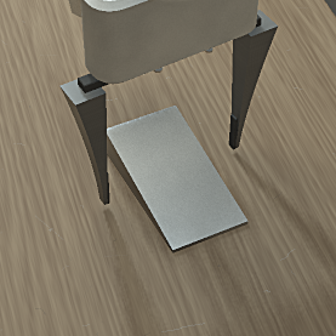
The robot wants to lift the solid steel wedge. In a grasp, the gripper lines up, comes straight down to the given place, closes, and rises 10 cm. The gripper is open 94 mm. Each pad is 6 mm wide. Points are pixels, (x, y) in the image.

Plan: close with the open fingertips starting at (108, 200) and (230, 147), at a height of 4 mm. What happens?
It's held firmly, and lifts cleanly.
